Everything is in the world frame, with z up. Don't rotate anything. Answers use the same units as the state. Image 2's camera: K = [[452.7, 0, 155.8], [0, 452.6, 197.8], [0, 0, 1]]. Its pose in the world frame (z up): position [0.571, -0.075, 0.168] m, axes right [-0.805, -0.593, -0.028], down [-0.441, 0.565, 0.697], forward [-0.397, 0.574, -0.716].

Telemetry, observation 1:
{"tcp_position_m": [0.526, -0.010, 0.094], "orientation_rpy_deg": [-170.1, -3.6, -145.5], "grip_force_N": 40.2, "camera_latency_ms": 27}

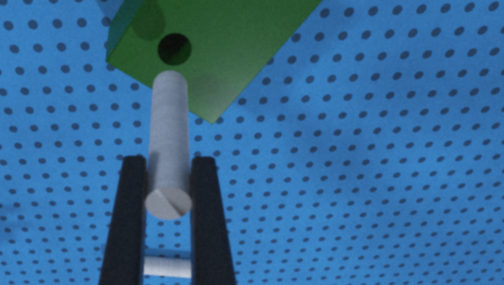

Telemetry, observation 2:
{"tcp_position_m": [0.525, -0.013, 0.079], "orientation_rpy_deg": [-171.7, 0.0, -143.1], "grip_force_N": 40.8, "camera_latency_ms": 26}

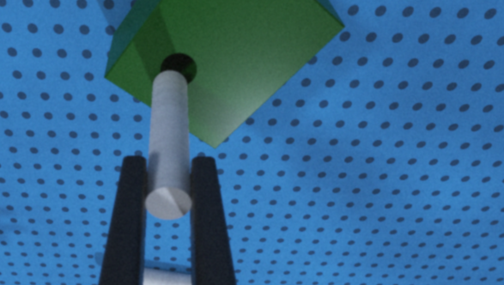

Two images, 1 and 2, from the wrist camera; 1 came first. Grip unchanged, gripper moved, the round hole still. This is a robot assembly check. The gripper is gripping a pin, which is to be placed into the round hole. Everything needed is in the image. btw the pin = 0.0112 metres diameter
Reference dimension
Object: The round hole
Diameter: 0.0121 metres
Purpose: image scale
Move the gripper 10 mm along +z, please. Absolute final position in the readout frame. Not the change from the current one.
[0.525, -0.013, 0.089]
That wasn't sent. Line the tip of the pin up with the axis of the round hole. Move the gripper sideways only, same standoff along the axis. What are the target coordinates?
[0.526, -0.019, 0.079]
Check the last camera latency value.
26 ms
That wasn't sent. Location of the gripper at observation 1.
[0.526, -0.010, 0.094]
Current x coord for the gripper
0.525 m
